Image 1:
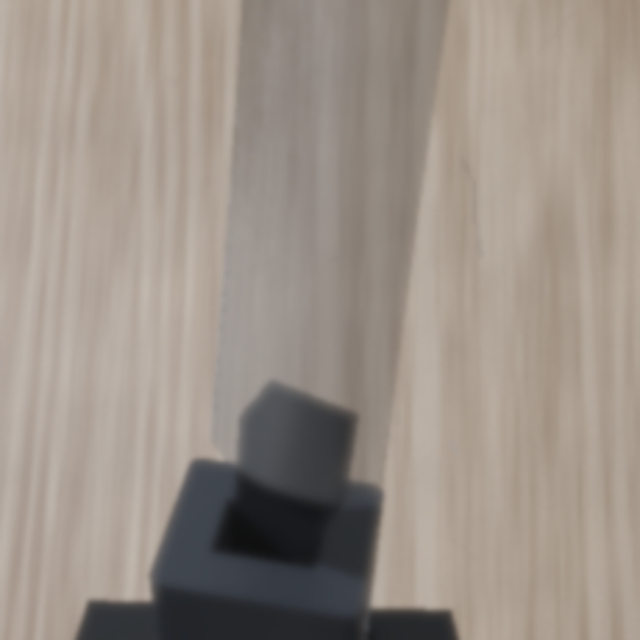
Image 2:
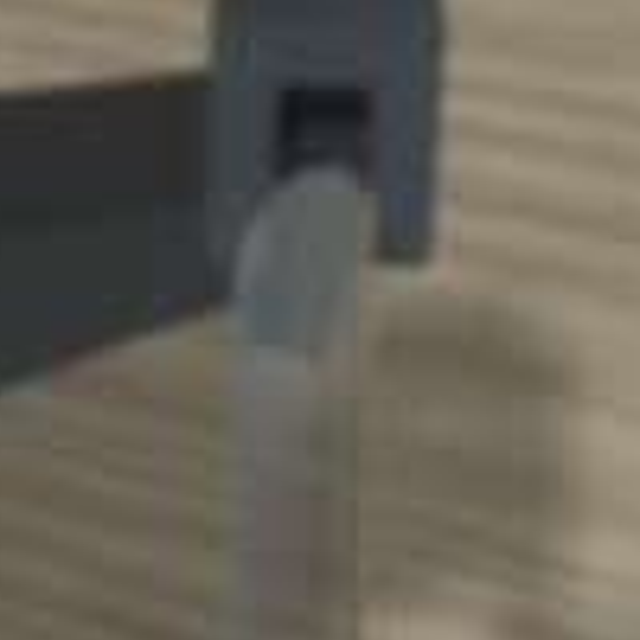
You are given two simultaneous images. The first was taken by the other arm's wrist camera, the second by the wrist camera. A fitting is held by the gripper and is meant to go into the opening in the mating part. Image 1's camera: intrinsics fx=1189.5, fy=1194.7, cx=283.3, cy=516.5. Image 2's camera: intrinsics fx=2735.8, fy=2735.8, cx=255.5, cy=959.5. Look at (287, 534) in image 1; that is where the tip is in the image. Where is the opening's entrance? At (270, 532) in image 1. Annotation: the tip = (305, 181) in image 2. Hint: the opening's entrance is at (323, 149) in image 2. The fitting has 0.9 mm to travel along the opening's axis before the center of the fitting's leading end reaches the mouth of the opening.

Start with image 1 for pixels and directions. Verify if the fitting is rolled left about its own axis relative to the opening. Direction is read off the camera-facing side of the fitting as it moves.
yes
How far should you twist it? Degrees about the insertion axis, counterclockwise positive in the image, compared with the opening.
+16
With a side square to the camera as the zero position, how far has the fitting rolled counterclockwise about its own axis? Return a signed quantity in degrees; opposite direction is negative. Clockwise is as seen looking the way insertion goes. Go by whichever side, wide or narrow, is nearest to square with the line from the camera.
-23
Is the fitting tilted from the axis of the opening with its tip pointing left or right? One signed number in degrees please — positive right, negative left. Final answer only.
-3
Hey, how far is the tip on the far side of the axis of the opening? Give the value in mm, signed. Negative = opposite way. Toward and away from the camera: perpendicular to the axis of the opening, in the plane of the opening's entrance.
-1.0
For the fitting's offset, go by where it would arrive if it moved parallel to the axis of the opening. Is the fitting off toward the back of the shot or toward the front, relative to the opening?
Toward the front
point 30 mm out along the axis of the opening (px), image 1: (277, 54)
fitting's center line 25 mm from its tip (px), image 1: (326, 155)
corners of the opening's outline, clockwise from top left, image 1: (229, 499), (326, 515), (314, 567), (213, 550)
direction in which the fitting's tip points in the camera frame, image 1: [-0.07, 0.68, 0.73]
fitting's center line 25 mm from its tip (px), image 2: (298, 534)
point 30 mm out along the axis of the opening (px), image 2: (309, 551)
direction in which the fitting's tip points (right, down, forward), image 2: [0.02, -0.76, 0.65]
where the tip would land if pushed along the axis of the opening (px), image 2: (305, 171)
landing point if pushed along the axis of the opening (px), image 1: (286, 545)
